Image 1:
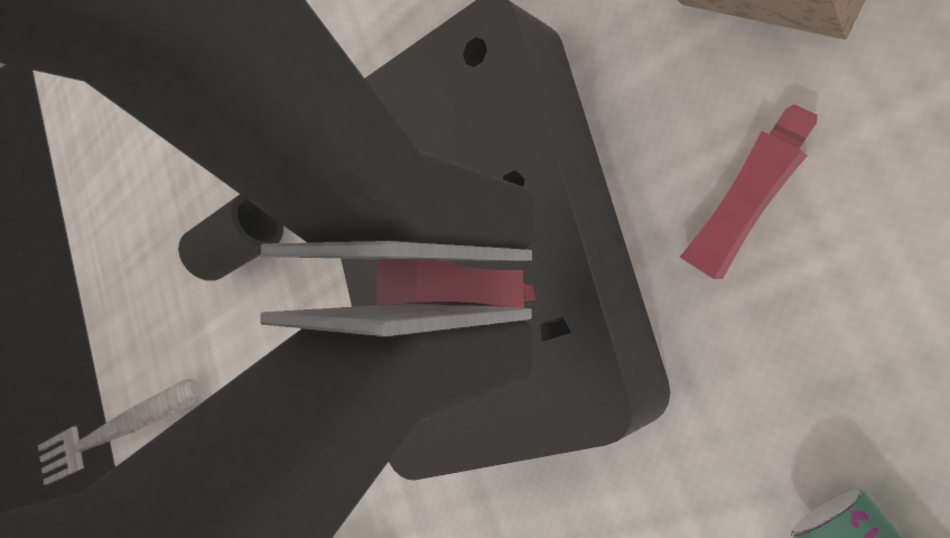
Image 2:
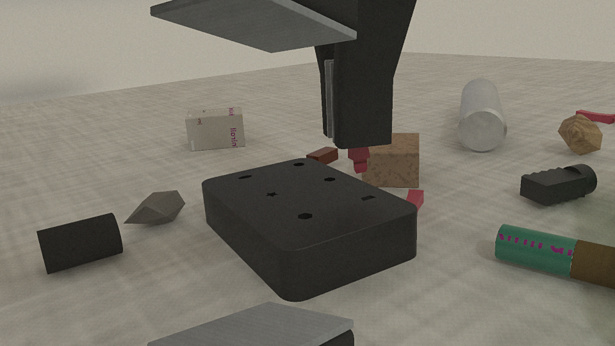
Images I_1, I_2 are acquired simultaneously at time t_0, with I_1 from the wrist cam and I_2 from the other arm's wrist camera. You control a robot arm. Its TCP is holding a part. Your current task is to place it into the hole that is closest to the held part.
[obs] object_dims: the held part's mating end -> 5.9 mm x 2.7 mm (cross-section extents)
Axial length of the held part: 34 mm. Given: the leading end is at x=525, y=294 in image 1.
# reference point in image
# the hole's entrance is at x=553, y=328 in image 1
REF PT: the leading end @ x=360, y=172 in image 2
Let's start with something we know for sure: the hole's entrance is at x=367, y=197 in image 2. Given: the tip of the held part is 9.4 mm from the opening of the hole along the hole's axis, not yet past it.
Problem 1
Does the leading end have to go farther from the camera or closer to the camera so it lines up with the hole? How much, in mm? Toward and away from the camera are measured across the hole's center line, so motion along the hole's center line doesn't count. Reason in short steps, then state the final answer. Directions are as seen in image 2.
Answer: Image 2: leading end at x=360, y=172, hole at x=367, y=197
Image 1: leading end at x=525, y=294, hole at x=553, y=328
Let g be the gap along the axis, d the offset away from image 2's camera, and s the offset to the right in image 2
s ≈ -2.9 mm
In image 2 it looks 11.2 mm out along the axis: 0.93 g + 0.38 d = 11.2
In image 1 it looks -7.0 mm across the axis (down is positive): -0.88 d + 0.48 s = -7.0
Solving: g = 9.4 mm, d = 6.4 mm
=> Closer, 6.4 mm
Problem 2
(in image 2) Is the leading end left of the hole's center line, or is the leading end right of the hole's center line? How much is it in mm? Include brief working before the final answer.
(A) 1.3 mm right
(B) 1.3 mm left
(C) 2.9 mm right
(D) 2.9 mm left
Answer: Leading end at x=360, y=172, hole at x=367, y=197
Gap along the axis ≈ 9.4 mm
Pushed straight in, it lands at x=360, y=192
Its miss has a component of 6.8 px left
Scale that way ≈ 2.31 px/mm
Offset = 6.8 / 2.31 = 2.9 mm
=> D
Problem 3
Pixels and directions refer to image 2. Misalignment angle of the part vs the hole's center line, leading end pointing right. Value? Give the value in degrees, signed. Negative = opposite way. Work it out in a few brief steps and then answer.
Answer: Leading end at x=360, y=172
10 mm back along its center line: x=358, y=149
If it were straight, that would be at x=359, y=150
The difference has a component of 1.4 px left
At about 2.34 px/mm, that's 1.4 / 2.34 = 0.6 mm
Its tail end leans asin(0.6 / 10) = 3° that way, so its leading end points right
=> 3
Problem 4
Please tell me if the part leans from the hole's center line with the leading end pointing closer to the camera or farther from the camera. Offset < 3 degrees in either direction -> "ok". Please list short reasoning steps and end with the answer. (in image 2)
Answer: Leading end at x=360, y=172
10 mm back along its center line: x=358, y=149
If it were straight, that would be at x=359, y=150
The difference has a component of 0.5 px farther from the camera
At about 0.66 px/mm, that's 0.5 / 0.66 = 0.8 mm
Its tail end leans asin(0.8 / 10) = 5° that way, so its leading end points closer to the camera
=> Closer
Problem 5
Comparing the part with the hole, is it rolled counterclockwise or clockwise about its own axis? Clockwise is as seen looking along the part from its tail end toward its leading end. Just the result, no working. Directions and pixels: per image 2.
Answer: Clockwise
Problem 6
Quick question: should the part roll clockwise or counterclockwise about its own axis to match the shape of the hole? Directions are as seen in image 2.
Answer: Counterclockwise
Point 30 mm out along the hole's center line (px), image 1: x=461, y=343
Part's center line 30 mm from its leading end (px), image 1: x=413, y=281
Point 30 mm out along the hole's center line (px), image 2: x=366, y=129
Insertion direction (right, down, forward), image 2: [0.06, 0.95, 0.32]
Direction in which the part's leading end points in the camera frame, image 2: [0.11, 0.96, 0.24]
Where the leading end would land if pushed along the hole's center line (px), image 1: x=550, y=292
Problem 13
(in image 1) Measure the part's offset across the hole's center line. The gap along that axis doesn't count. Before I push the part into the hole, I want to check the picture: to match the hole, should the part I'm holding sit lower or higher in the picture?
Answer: lower
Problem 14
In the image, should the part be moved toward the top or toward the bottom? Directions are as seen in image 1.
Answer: Bottom
